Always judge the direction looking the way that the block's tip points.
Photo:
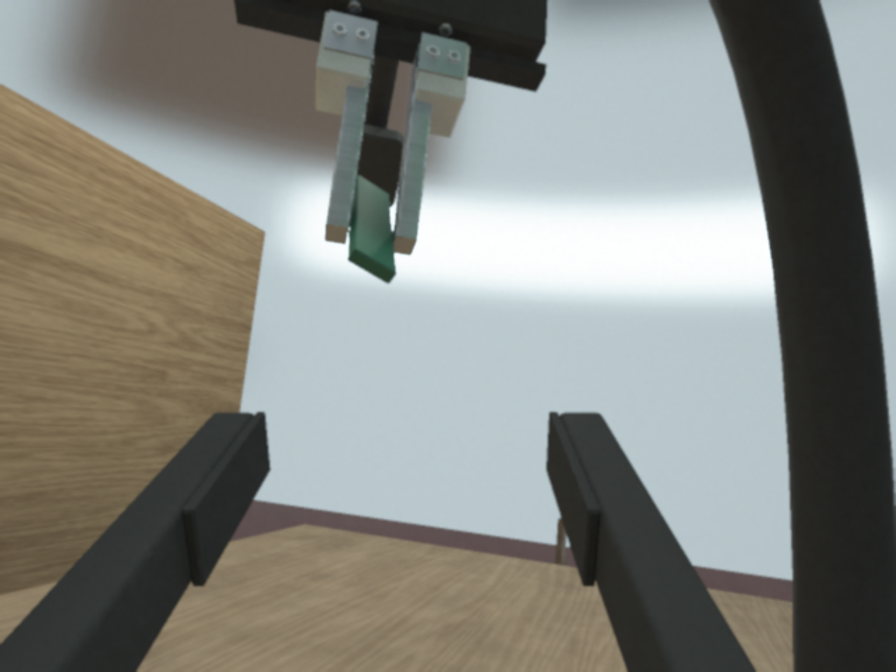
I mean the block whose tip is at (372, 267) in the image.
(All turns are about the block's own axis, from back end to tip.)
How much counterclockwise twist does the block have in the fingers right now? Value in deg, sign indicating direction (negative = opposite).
24
